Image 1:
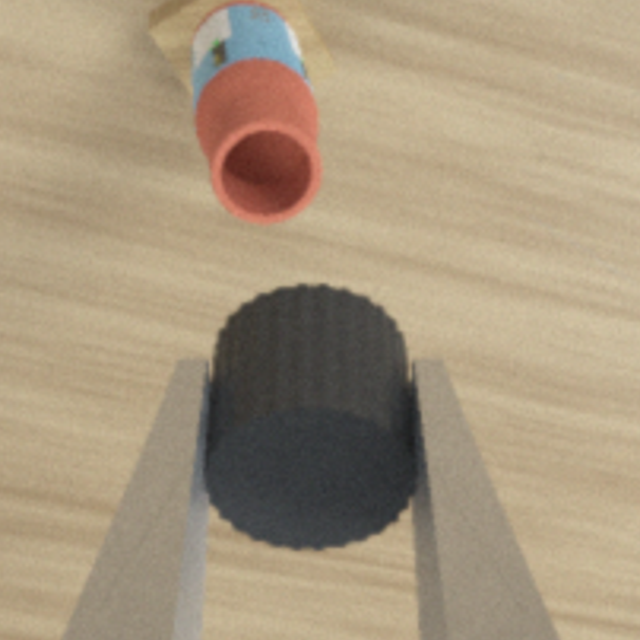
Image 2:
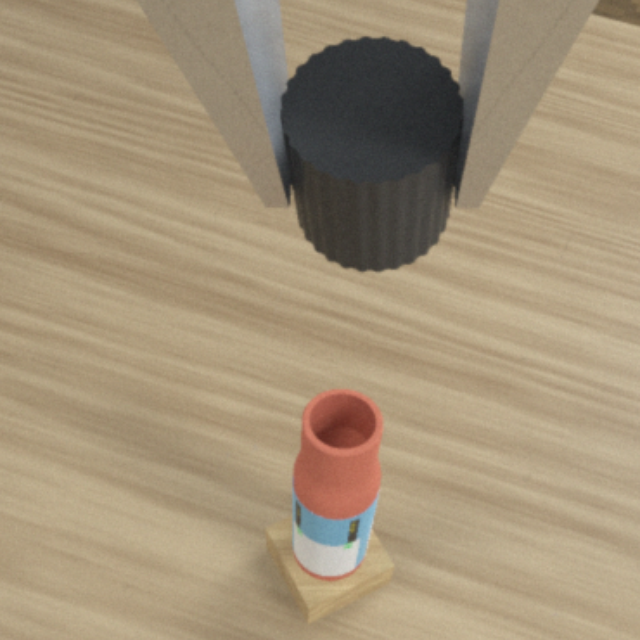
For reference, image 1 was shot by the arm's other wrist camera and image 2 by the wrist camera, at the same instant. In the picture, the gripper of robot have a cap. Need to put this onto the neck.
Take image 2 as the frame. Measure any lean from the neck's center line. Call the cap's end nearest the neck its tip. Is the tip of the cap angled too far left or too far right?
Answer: Too far right

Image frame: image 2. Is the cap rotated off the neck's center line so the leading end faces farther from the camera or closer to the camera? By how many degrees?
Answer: Farther, 14°

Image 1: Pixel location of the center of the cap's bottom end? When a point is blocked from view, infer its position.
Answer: [310, 356]

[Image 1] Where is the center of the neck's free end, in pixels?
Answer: [266, 173]

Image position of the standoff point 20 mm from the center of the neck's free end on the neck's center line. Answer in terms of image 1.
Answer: [275, 222]

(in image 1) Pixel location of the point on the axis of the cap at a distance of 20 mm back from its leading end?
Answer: [310, 479]

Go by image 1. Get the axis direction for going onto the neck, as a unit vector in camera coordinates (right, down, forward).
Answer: [-0.10, -0.37, 0.92]

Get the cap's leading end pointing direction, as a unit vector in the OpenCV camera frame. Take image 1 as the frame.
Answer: [0.00, -0.59, 0.81]

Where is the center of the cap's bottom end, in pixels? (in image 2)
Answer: [373, 206]

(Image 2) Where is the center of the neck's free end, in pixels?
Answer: [342, 420]

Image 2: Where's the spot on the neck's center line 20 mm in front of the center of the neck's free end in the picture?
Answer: [348, 366]

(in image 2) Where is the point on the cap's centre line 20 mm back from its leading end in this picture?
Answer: [371, 109]

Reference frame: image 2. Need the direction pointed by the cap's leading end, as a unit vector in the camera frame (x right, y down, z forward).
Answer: [0.02, 0.30, 0.95]

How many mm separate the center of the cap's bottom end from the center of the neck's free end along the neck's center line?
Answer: 61.1 mm

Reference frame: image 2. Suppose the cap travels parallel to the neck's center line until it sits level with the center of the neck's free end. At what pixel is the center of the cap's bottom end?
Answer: [348, 421]

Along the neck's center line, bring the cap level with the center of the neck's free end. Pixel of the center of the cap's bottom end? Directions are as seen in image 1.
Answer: [274, 173]

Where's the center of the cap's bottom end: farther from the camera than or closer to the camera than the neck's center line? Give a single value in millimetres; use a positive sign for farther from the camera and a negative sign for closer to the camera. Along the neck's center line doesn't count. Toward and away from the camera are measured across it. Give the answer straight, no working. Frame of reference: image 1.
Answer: 0.3
